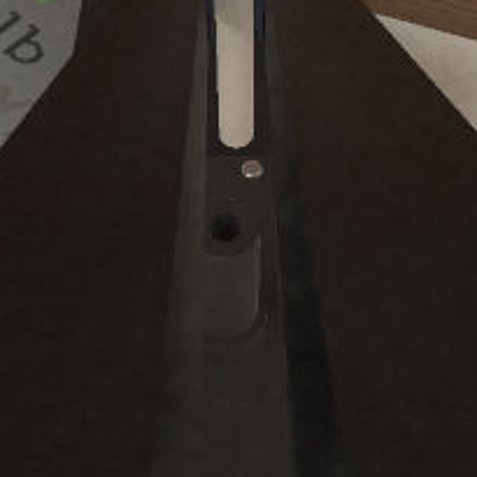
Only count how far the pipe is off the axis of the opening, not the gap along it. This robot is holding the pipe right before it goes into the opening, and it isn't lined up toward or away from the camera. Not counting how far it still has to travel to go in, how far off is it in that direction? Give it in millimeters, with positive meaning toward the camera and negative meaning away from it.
-1.2 mm

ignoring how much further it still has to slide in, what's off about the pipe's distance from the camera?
it's too far

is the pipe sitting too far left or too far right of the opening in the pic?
too far right

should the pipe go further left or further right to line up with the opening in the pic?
further left
